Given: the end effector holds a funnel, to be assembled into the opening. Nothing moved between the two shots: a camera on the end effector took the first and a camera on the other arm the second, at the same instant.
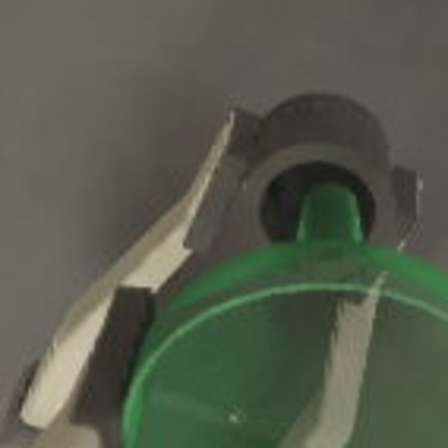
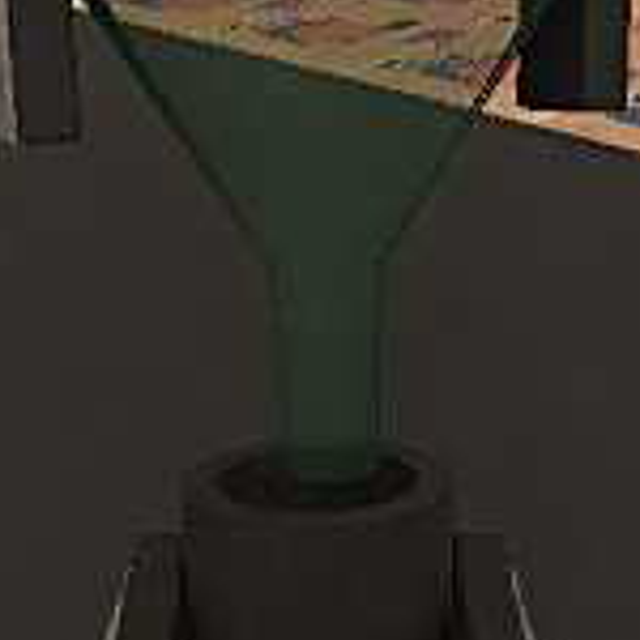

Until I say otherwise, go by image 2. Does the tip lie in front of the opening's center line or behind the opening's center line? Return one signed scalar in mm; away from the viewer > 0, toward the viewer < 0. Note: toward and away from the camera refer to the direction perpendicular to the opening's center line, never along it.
2

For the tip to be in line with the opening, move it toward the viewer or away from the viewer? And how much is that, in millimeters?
Toward, 2 mm
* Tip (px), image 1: (330, 206)
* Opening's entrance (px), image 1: (317, 213)
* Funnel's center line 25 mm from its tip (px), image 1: (329, 280)
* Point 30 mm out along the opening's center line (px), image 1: (314, 304)
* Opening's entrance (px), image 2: (316, 477)
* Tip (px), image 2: (330, 467)
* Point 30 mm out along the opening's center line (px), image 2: (309, 205)
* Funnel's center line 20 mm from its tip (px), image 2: (326, 291)
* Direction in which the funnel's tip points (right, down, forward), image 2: [0.03, 0.97, 0.25]
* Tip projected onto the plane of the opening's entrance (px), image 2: (330, 470)
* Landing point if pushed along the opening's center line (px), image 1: (330, 205)
